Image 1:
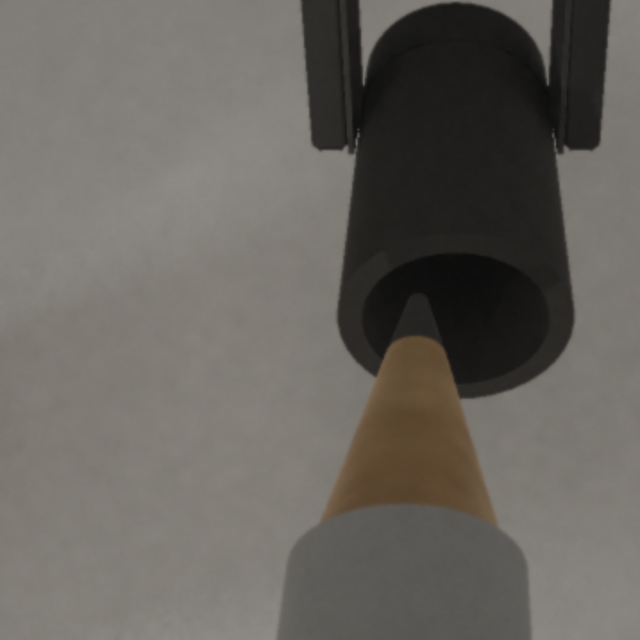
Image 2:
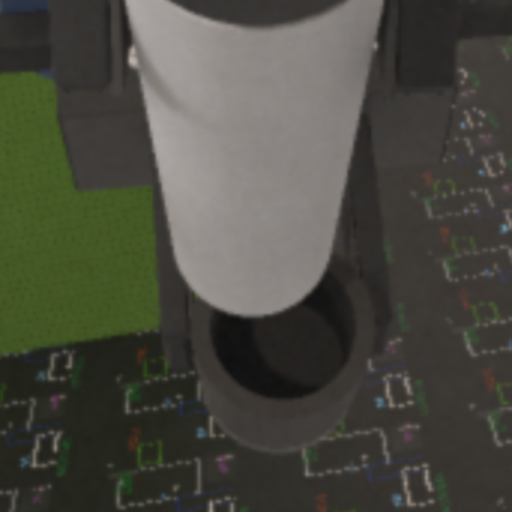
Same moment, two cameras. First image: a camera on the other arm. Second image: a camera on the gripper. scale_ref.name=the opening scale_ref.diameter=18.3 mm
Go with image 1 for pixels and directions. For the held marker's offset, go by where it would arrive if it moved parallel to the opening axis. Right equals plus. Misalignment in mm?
-4 mm
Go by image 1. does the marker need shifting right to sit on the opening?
yes
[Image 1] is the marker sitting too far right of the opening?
no
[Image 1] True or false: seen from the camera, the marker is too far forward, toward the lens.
True
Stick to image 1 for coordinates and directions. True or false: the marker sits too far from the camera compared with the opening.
False
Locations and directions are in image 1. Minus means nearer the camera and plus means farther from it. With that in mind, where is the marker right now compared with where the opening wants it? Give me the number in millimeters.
-5 mm
